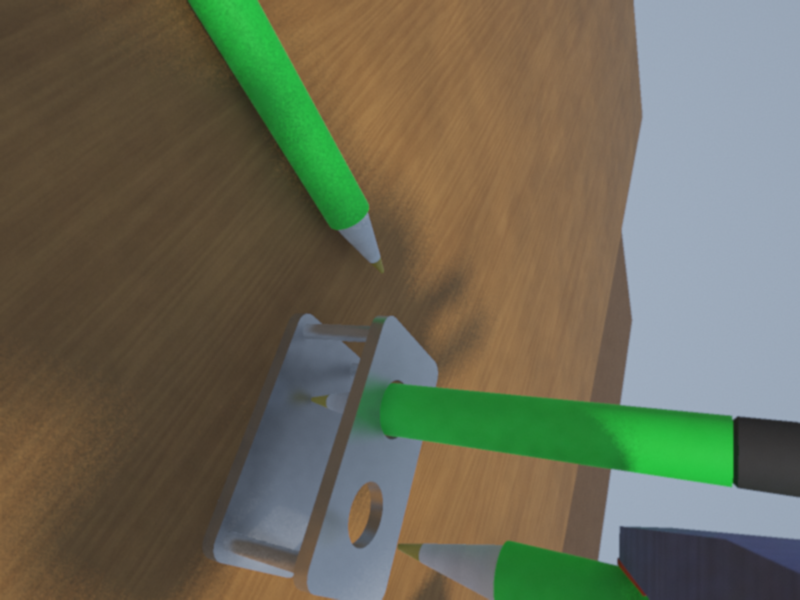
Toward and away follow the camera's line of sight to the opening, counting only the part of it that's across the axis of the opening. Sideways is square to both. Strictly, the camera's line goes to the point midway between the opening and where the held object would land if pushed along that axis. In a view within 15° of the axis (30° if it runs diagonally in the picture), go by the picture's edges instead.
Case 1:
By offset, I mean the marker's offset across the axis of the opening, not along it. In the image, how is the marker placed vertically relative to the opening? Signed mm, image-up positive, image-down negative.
-5.8 mm

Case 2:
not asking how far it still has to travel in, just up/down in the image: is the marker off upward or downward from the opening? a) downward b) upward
a

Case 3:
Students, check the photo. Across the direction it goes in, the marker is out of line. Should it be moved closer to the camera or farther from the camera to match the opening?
Closer

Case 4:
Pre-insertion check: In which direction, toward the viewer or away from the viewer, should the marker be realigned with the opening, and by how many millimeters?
Toward the viewer, 4.1 mm

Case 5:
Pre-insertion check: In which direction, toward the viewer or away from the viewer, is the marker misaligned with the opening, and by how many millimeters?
Away from the viewer, 4.1 mm
